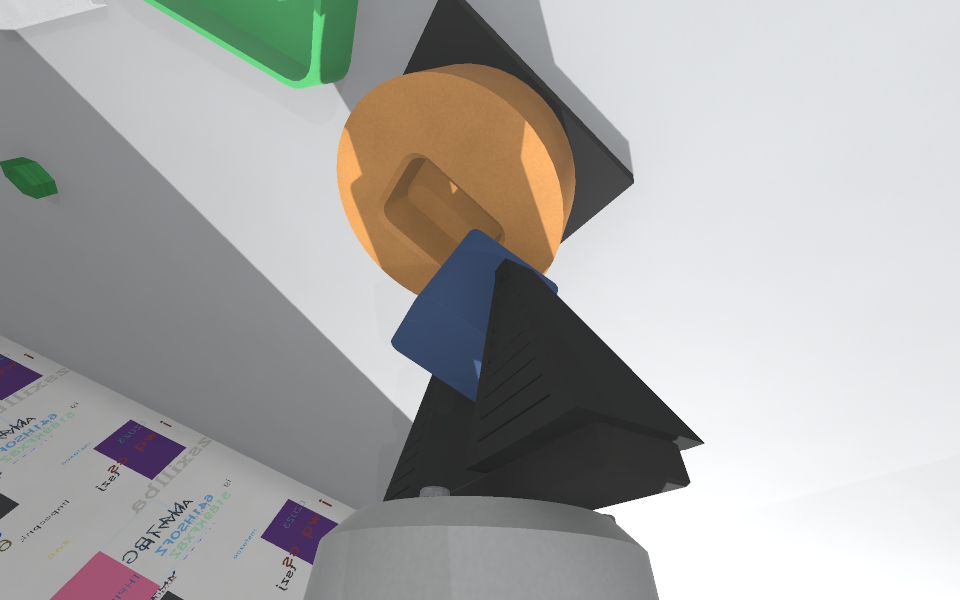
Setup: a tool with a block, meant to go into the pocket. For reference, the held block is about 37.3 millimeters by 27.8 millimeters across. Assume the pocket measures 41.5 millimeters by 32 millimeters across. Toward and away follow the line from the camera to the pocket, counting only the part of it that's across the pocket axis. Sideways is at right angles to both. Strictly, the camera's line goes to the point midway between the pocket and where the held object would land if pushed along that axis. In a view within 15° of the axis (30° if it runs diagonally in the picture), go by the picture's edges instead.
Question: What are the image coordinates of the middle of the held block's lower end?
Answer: (497, 282)

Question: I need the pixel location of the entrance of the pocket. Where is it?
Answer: (437, 225)

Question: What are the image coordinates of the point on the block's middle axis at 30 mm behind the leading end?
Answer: (468, 337)

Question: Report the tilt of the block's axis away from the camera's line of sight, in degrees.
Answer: 38°

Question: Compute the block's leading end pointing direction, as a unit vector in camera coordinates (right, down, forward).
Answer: [0.33, -0.58, 0.75]

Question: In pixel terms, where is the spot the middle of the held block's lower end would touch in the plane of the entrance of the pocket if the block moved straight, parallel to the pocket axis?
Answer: (502, 273)

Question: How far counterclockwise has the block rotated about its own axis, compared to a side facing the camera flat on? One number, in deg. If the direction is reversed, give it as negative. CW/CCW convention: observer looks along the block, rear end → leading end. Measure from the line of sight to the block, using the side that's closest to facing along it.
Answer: -9

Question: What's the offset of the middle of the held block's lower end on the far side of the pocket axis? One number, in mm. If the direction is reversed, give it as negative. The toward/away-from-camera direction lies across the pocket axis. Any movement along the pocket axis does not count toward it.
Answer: 0.0

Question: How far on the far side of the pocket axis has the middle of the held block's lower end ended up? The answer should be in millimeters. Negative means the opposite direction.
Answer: 0.0

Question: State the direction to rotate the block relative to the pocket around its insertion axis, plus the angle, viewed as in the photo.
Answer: clockwise, 8°

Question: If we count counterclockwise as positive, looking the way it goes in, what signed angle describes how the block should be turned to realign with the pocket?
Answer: -8°
